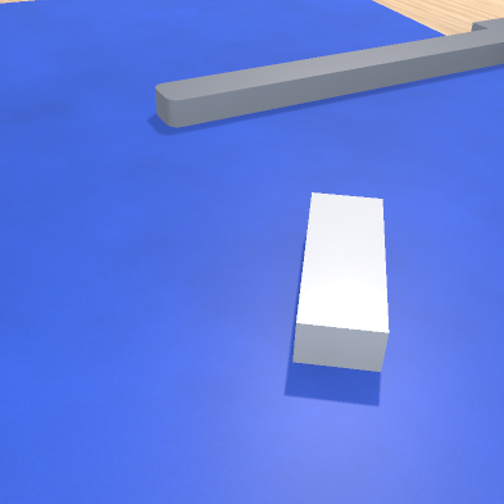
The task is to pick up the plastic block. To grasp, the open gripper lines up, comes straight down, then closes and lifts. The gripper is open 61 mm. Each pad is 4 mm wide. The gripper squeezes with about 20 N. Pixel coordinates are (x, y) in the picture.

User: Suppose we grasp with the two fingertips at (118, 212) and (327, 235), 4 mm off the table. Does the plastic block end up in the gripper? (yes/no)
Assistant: no
